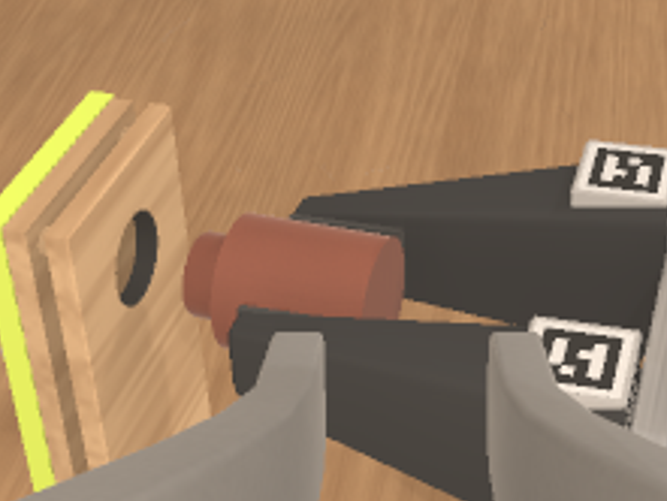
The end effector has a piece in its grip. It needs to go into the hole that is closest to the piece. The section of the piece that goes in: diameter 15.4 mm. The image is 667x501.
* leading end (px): (199, 273)
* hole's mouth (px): (137, 258)
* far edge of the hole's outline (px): (155, 261)
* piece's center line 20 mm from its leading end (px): (304, 292)
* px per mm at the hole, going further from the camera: 2.2
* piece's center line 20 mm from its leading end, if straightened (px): (306, 290)
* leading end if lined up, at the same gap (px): (197, 267)
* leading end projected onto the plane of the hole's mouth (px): (140, 263)
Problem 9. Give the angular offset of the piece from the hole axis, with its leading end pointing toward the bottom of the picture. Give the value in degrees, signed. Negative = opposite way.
-1.1
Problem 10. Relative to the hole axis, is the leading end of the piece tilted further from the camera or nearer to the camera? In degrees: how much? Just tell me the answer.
further, 1.3 deg
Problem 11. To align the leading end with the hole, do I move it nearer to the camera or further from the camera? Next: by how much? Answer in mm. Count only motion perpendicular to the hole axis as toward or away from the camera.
nearer, 1.7 mm
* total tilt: 1.7 deg
